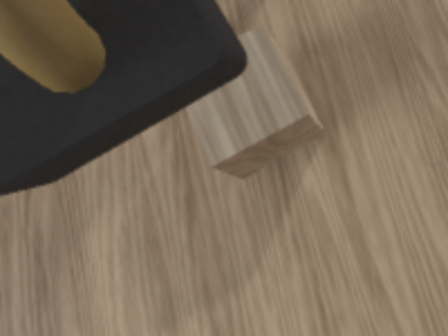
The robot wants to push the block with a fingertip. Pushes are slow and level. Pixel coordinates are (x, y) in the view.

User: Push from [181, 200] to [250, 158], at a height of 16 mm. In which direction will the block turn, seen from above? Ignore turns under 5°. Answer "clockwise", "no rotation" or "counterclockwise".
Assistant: counterclockwise

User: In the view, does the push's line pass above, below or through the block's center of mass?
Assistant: Below it

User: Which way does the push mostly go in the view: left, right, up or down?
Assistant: right
